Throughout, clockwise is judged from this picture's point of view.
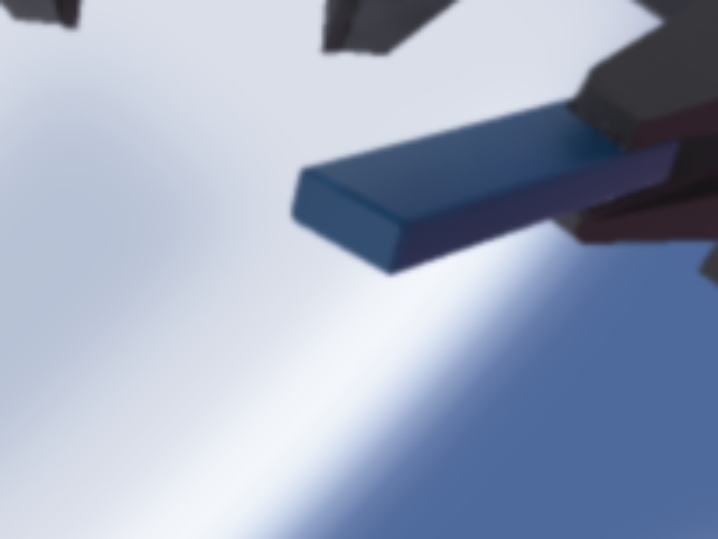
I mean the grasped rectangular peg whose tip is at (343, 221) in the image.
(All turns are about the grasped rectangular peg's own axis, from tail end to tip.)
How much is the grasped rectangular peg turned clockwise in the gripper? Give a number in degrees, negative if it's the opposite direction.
-12

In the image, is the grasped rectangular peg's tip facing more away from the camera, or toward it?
toward

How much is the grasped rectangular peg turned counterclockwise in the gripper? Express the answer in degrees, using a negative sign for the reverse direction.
12
